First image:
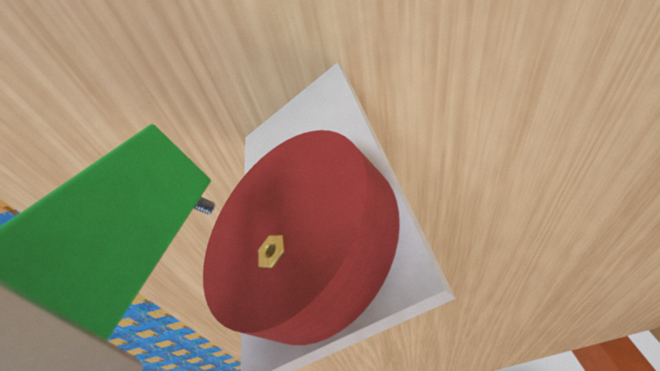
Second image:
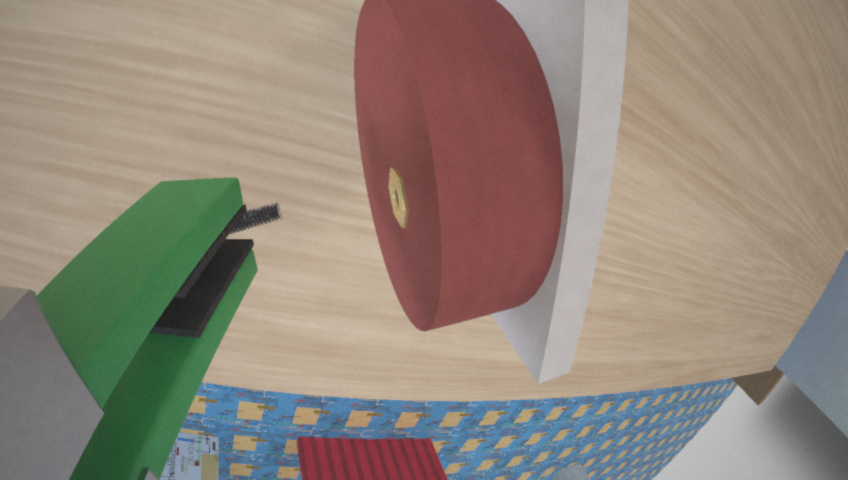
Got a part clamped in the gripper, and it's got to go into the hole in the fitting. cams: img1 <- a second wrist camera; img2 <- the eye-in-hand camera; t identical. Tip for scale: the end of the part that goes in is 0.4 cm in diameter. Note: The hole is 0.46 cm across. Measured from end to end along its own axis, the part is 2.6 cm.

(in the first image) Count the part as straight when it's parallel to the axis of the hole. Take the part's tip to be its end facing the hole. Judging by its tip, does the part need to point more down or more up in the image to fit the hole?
down
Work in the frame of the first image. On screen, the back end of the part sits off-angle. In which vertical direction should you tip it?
Up
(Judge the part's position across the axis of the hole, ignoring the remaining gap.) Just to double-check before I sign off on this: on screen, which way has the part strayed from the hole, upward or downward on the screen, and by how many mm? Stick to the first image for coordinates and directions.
Upward, 2.8 mm
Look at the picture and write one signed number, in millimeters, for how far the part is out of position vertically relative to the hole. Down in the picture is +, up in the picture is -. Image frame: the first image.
-2.8 mm
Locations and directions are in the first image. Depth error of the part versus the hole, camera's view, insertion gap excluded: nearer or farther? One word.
farther
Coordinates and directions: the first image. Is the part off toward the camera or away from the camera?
away from the camera
